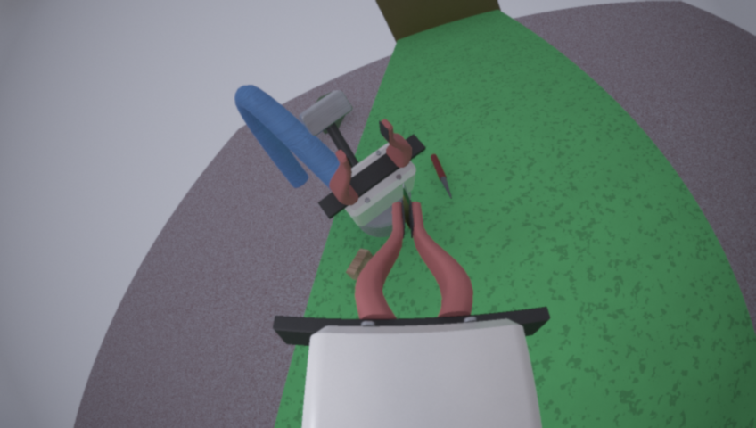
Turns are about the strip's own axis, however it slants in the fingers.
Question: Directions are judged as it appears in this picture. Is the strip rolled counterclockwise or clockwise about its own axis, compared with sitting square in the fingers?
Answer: Counterclockwise

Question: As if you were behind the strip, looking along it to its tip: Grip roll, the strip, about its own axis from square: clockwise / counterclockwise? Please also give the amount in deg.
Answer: Counterclockwise, 23.9 deg
